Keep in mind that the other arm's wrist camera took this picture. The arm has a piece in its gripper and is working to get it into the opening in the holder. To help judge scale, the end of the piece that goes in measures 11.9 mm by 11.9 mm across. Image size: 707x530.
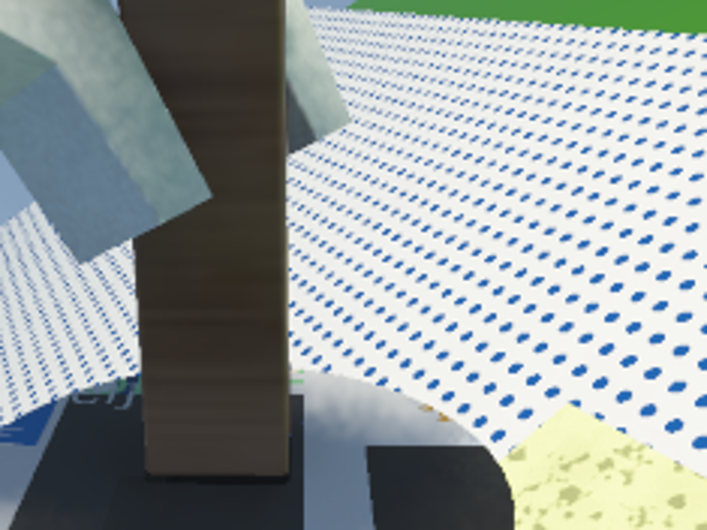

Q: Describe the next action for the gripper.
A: It's lined up and straight, so guide it straight in.
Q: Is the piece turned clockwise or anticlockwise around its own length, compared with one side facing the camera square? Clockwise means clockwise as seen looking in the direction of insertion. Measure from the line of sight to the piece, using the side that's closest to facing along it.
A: clockwise
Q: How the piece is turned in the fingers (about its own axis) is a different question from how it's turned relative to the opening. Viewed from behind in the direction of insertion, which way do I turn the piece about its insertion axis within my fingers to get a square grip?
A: Clockwise
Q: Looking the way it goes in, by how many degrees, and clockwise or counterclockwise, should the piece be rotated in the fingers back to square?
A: It should be rotated 30° clockwise back to square.
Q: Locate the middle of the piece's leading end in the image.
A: x=221, y=439
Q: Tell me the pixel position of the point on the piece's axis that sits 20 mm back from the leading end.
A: x=214, y=222
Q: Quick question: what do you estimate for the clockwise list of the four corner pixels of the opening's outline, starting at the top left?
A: x=161, y=415, x=291, y=416, x=289, y=485, x=143, y=483
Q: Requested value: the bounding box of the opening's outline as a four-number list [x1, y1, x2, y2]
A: [143, 415, 291, 485]
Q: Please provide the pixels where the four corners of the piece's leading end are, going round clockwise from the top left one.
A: x=163, y=408, x=290, y=408, x=288, y=475, x=145, y=473
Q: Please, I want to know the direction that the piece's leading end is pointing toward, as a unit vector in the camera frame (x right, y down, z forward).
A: [0.03, 0.94, 0.33]
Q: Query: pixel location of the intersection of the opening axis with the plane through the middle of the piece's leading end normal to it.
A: x=220, y=439
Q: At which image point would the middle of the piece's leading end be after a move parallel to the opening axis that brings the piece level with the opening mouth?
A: x=222, y=448
